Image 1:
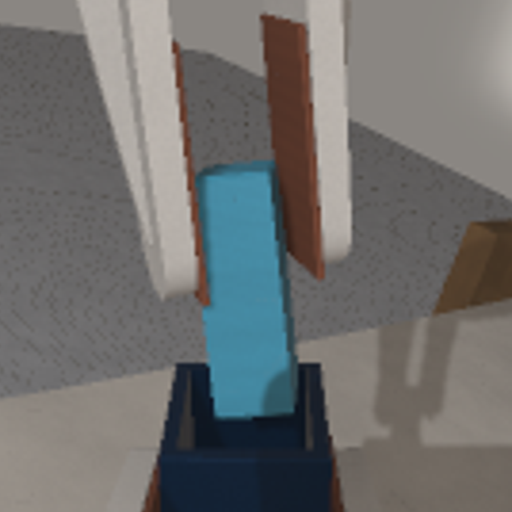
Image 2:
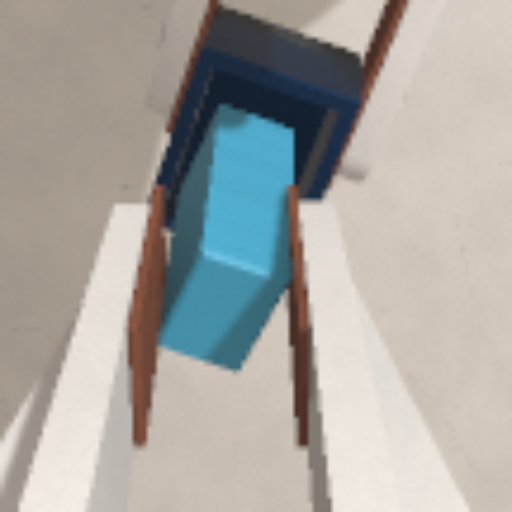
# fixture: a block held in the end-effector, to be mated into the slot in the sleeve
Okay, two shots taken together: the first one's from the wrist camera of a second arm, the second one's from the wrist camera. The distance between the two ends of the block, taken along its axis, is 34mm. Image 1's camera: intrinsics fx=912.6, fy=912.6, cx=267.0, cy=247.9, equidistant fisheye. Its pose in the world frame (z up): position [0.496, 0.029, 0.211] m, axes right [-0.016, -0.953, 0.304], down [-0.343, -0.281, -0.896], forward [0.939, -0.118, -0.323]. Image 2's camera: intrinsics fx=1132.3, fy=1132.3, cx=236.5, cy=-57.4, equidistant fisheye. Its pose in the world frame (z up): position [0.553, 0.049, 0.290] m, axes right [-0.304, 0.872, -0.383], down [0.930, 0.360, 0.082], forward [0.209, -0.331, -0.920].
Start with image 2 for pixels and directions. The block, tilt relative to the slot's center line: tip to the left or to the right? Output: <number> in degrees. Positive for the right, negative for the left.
-5

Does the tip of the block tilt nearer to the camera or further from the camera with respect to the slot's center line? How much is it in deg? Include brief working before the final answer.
If it were straight, the block would be seen about 23° from end-on
It's seen about 33° from end-on
Its rear end leans 33 - 23 = 10° further from the camera, so its tip points nearer to the camera
Answer: Nearer, 10 deg

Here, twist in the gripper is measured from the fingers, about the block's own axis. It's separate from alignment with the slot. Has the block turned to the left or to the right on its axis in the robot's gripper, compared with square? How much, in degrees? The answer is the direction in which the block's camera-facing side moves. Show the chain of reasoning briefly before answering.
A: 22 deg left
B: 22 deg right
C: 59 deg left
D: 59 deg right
Across its tip, its midline runs from (203, 148) to (267, 171)
Square in the fingers, that would run from (201, 159) to (270, 160)
So it's rolled about 22° to the right
Answer: B

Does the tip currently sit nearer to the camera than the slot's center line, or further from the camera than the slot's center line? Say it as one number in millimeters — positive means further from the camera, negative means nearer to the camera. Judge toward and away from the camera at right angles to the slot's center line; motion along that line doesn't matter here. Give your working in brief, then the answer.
Image 2: tip at (235, 160), slot at (248, 164)
Image 1: tip at (259, 398), slot at (246, 406)
Let g be the gap along the axis, d the offset away from image 2's camera, and s the offset to the right in image 2
s ≈ -1.9 mm
In image 2 it looks -0.2 mm out along the axis: 0.38 g + 0.92 d + 0.01 s = -0.2
In image 1 it looks 1.1 mm out along the axis: 0.87 g + 0.5 d - 0.03 s = 1.1
Solving: g = 1.7 mm, d = -0.9 mm
Answer: -0.9
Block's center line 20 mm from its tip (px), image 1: (245, 267)
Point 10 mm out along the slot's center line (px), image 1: (246, 346)
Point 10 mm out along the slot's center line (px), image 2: (241, 192)
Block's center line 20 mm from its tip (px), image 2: (227, 244)
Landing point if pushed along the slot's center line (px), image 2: (237, 155)
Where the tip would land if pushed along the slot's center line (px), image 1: (260, 408)
